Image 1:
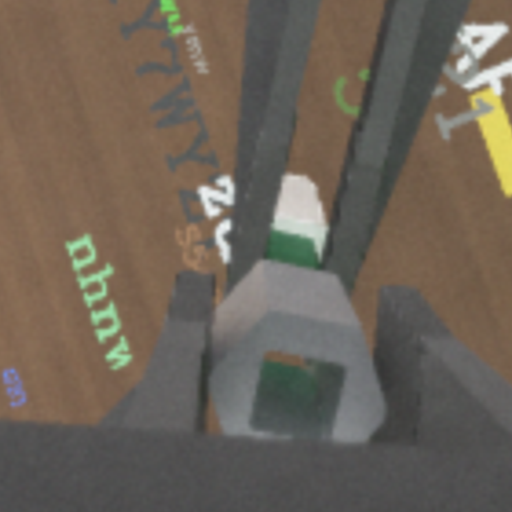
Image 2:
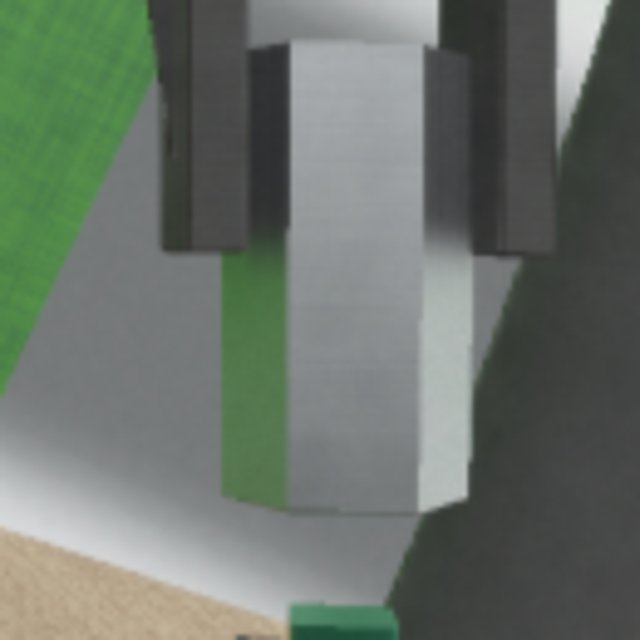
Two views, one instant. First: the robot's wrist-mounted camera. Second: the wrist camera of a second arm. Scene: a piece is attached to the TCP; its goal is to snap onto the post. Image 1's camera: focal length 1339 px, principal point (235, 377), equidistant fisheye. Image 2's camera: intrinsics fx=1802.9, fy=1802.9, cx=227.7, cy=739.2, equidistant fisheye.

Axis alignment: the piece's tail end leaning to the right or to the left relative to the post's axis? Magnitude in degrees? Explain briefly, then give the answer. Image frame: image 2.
Leading end at (345, 498)
30 mm back along its center line: (348, 161)
If it were straight, that would be at (360, 162)
The difference has a component of 11.7 px to the left
At about 11.45 px/mm, that's 11.7 / 11.45 = 1.0 mm
Its tail end leans asin(1.0 / 30) = 2° that way, so its leading end points to the right
=> 2 degrees left
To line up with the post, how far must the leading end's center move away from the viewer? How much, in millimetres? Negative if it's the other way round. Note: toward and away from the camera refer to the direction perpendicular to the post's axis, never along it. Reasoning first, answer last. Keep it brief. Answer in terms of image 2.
Leading end at (345, 498), post at (342, 615)
Gap along the axis ≈ 10.3 mm
Pushed straight on, it lands at (339, 610)
Its miss has a component of 4.9 px away from the viewer
Scale that way ≈ 2.24 px/mm
Offset = 4.9 / 2.24 = 2.2 mm
=> -2.2
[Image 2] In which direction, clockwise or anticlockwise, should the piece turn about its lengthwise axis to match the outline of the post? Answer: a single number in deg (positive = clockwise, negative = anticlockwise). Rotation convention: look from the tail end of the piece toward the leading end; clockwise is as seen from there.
1
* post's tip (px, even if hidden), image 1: (287, 303)
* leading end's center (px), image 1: (284, 329)
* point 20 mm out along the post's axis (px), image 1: (287, 328)
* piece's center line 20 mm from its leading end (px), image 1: (290, 360)
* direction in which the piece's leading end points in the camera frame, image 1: [0.00, -0.23, 0.97]
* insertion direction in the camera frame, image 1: [0.03, -0.23, 0.97]
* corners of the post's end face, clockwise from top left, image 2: (288, 602), (391, 607), (399, 628), (290, 624)
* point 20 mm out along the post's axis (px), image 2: (353, 392)
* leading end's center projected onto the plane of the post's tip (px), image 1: (284, 316)
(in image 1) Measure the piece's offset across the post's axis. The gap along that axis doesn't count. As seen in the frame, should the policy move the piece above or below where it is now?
Above
